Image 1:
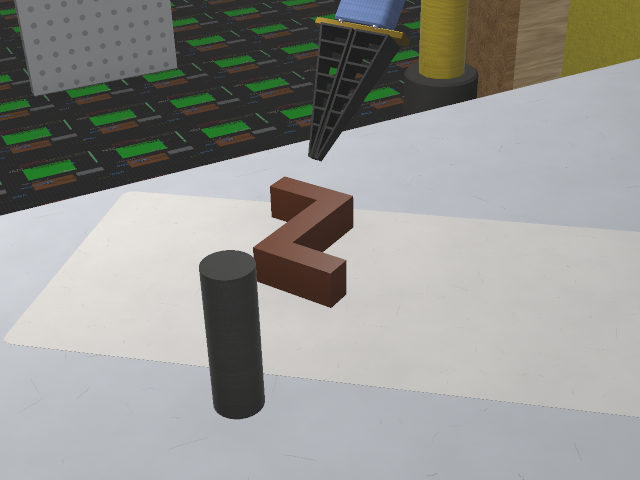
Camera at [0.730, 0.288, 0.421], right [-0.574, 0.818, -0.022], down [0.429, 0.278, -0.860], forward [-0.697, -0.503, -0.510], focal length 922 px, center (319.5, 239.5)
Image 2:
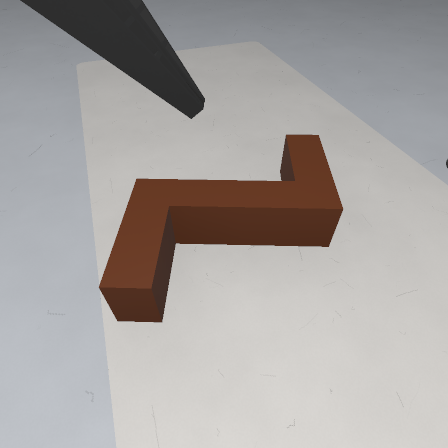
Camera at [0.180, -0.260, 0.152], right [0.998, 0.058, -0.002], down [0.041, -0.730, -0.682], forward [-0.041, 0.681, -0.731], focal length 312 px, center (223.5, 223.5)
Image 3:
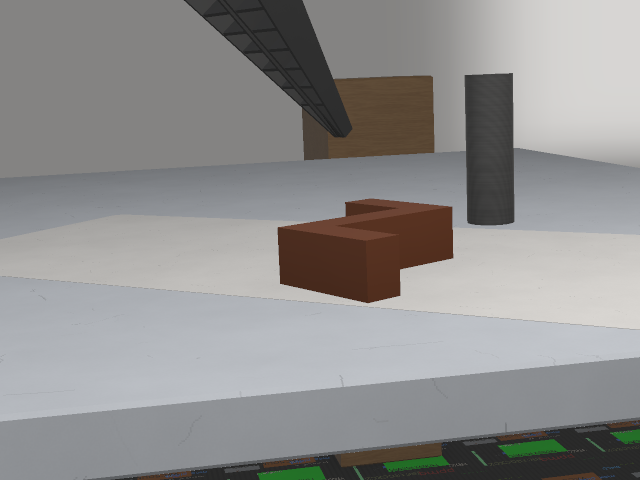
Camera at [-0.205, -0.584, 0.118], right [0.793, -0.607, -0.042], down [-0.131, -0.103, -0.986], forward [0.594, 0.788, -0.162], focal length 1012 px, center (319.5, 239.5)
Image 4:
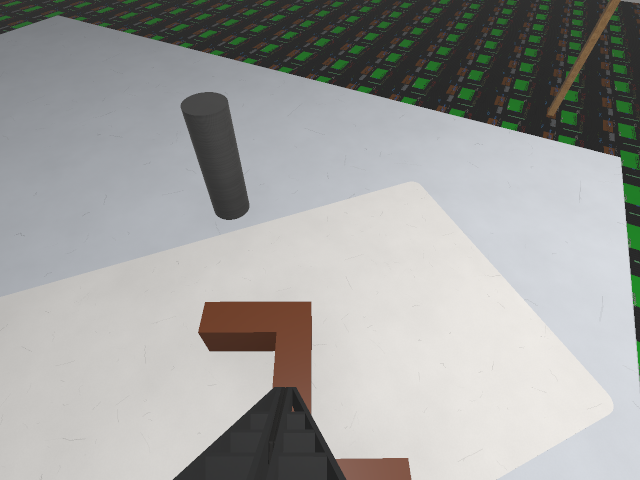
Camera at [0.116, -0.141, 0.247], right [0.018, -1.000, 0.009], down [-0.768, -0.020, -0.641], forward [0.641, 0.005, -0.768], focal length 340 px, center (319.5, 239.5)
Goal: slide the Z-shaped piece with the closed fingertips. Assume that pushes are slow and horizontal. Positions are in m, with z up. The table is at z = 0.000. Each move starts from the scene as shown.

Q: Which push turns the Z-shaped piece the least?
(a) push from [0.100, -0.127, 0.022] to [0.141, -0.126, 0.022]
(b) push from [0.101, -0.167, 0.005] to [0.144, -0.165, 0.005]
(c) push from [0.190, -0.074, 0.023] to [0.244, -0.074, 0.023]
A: (a)

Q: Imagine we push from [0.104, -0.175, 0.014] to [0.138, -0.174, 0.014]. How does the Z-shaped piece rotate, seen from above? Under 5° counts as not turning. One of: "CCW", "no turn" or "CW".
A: CCW

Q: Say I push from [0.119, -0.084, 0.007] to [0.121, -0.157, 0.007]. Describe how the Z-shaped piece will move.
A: It slides, and turns counterclockwise by about 25° (seen from above).

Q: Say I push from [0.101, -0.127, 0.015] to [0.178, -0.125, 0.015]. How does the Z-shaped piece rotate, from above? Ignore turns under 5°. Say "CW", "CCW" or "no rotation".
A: no rotation
